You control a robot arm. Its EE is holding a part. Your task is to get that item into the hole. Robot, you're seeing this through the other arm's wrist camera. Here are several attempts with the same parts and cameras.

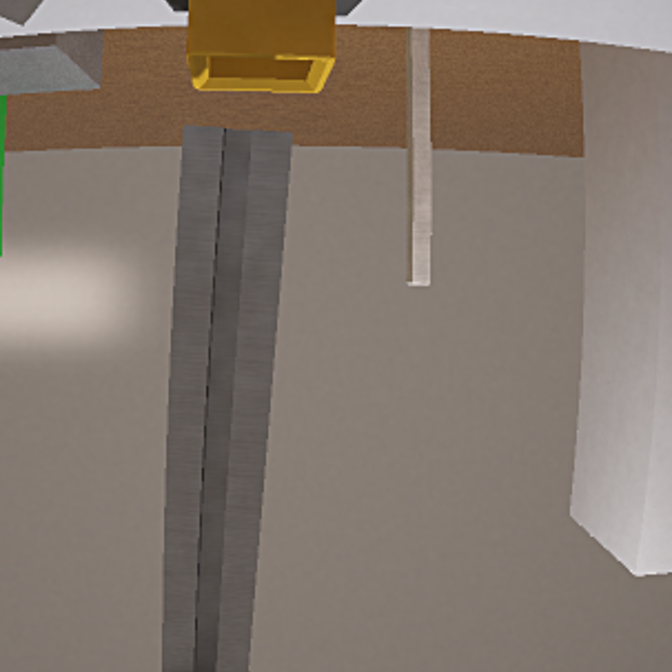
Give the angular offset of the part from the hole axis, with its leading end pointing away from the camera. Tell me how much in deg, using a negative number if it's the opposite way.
-9
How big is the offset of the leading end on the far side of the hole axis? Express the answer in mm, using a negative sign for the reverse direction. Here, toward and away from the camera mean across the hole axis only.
0
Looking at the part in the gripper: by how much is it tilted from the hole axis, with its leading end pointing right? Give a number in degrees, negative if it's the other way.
3

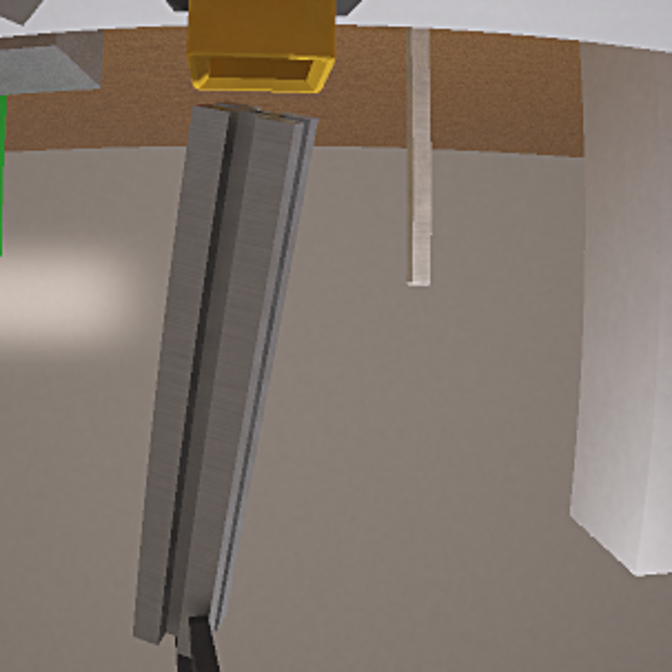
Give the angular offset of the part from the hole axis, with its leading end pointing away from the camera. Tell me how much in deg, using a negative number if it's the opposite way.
-18
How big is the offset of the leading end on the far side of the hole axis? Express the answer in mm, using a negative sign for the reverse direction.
0
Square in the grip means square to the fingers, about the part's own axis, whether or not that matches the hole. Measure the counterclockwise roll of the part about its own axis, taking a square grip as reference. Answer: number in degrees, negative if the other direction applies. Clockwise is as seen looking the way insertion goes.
29
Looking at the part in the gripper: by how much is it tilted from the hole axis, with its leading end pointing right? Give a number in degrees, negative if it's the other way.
8

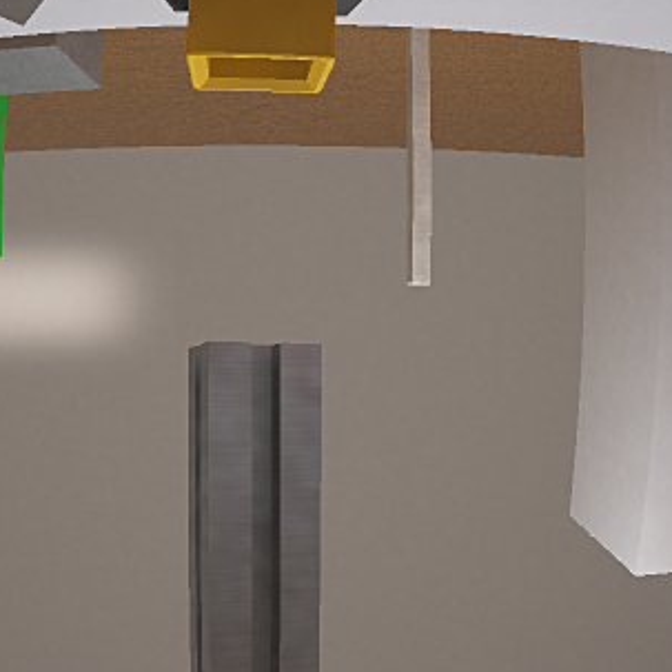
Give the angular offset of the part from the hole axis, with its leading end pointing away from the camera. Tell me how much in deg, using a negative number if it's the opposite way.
10
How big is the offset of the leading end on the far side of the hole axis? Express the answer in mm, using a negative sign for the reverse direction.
-8
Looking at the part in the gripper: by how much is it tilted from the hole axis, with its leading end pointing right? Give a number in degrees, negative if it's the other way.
-1

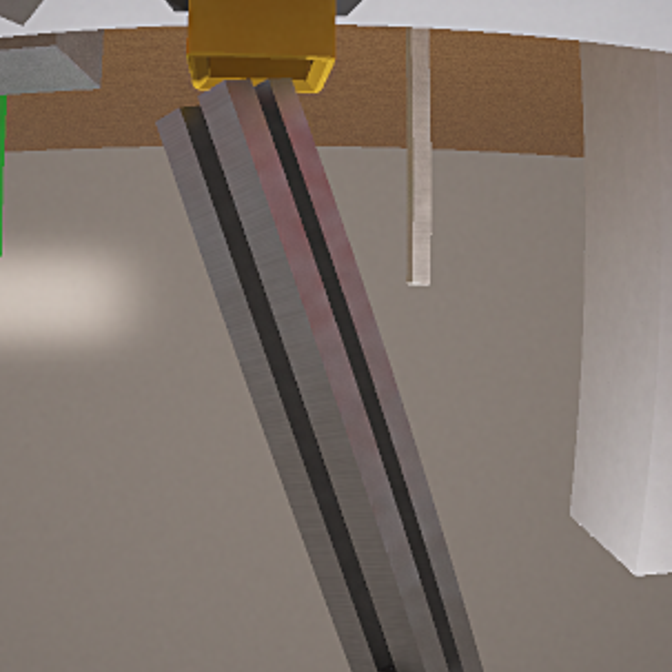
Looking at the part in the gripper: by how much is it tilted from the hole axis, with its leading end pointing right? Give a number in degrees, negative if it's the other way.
-20

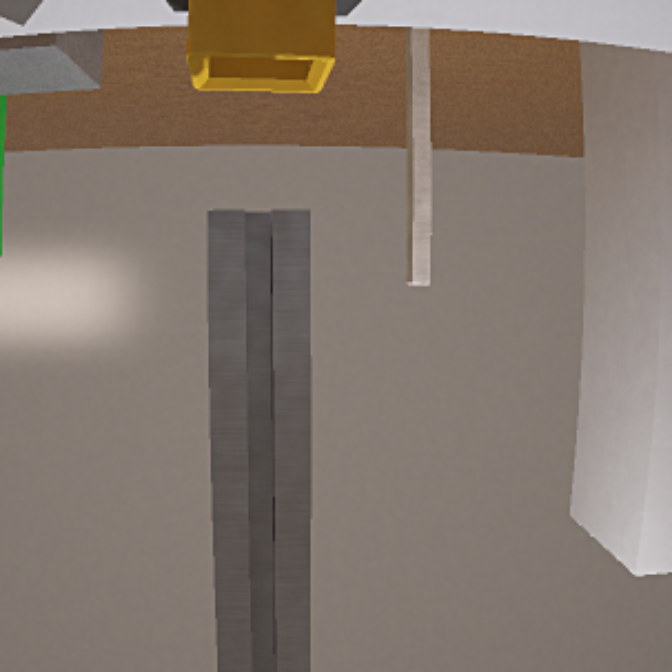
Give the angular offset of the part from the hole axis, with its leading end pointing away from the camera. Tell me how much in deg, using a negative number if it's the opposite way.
0
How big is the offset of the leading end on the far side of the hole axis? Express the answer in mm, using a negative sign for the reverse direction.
9
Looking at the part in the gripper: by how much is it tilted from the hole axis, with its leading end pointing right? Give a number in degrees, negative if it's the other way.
-2

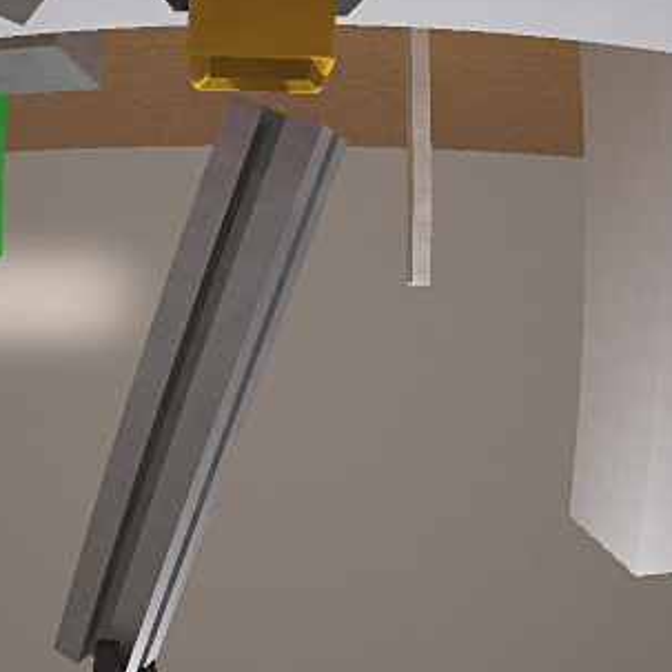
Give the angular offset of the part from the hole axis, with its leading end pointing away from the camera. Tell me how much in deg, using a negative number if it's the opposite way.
-7
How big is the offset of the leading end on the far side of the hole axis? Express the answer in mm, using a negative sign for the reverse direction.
7
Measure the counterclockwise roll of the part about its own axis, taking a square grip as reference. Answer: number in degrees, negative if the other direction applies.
13
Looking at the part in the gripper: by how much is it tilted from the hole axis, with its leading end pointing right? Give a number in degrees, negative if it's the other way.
19

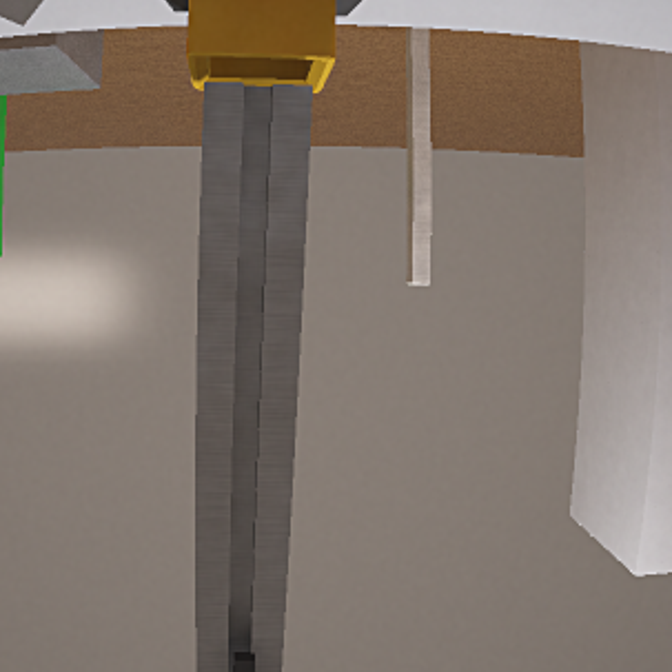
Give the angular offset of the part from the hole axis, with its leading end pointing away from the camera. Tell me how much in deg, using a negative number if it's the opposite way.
-9
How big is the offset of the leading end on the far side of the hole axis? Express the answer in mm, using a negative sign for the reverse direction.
0
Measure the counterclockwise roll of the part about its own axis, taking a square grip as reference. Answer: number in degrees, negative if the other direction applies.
0
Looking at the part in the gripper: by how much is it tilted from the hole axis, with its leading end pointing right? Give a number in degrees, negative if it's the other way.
1

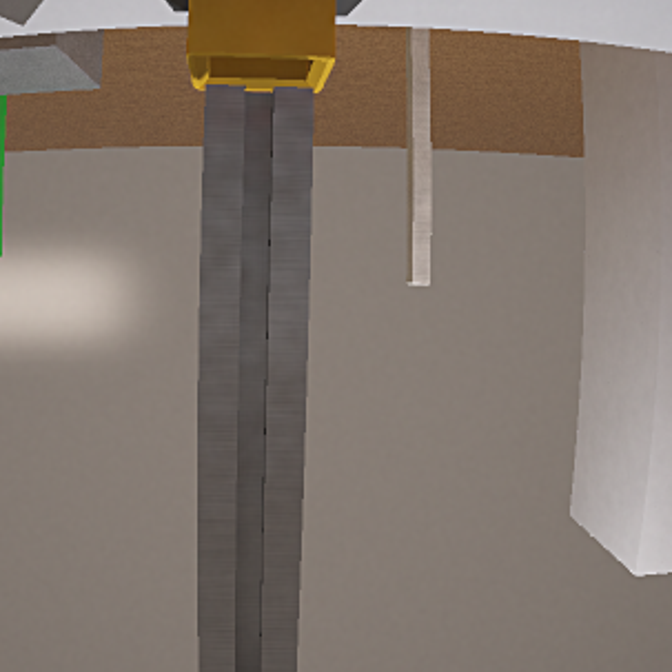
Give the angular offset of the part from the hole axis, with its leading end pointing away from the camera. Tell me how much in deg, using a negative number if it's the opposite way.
0
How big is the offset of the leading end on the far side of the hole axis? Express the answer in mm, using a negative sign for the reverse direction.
0
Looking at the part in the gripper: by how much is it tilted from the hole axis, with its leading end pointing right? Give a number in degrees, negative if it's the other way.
0
